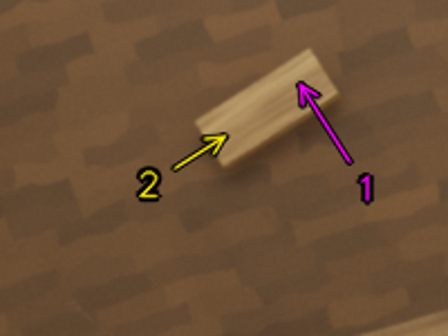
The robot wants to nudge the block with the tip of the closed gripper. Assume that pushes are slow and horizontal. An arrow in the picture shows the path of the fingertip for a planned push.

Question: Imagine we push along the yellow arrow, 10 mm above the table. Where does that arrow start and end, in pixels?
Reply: From [174, 168] to [224, 136]

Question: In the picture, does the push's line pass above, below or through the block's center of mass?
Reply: Through it

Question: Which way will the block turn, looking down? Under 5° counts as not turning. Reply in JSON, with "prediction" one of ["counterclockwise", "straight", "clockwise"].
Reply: {"prediction": "straight"}
